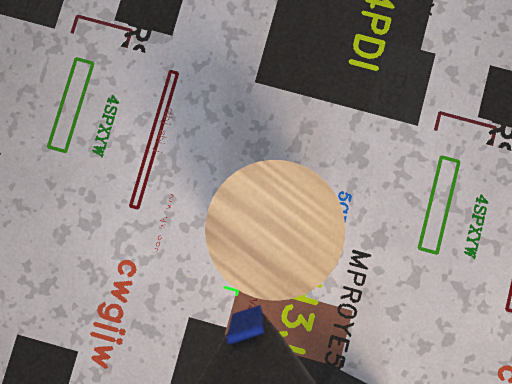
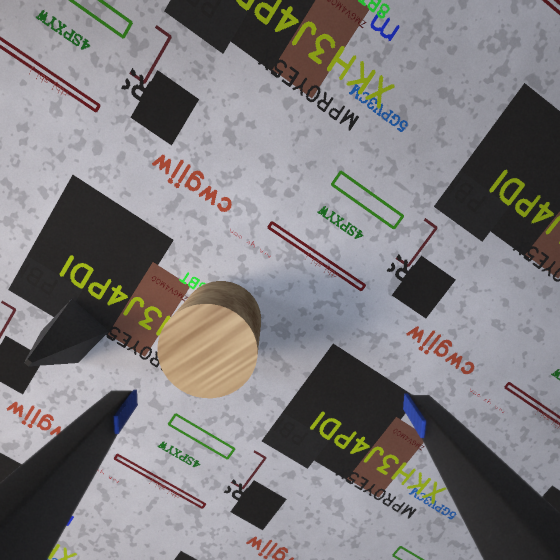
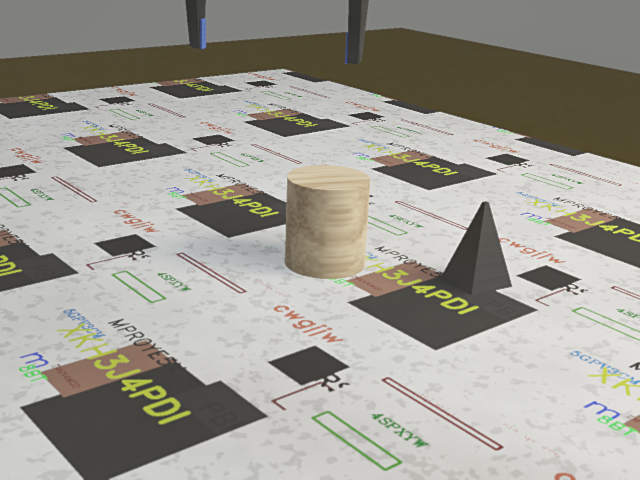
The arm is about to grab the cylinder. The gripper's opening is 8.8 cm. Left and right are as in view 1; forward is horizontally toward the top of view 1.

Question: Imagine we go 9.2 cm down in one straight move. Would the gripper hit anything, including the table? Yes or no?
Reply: Yes
